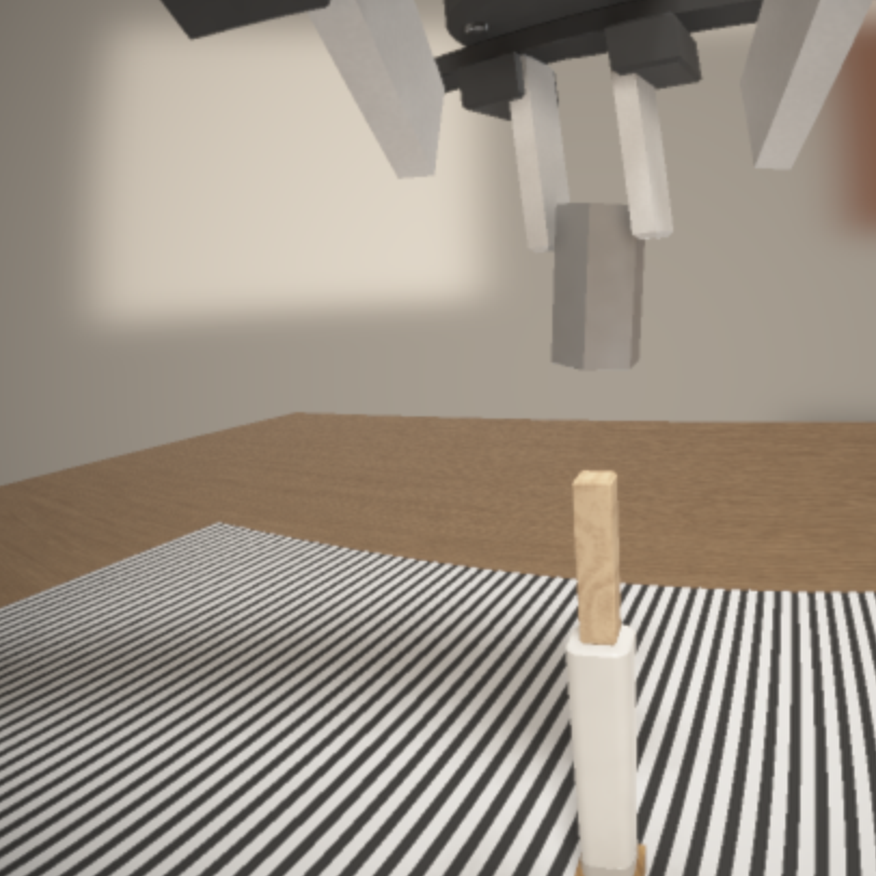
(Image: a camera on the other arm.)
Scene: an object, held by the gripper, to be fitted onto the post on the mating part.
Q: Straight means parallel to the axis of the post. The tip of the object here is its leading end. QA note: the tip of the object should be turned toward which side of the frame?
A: Right

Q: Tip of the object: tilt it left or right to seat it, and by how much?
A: Right by 4.2°

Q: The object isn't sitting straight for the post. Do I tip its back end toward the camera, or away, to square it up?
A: Away

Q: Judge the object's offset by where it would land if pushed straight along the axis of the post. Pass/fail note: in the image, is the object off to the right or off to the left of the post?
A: Off to the right

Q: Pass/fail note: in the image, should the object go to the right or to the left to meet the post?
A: To the left

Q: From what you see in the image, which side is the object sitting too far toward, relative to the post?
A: The right
